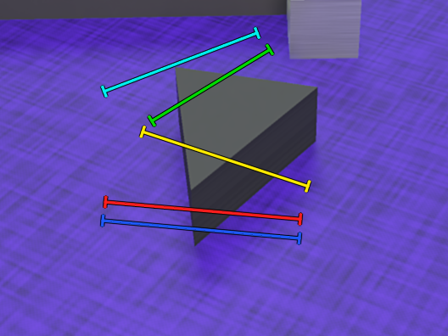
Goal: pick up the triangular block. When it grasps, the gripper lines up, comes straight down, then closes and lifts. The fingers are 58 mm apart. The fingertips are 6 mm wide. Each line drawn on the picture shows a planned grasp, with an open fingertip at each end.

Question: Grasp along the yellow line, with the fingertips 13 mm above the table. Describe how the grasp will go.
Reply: It's held firmly, and lifts cleanly.
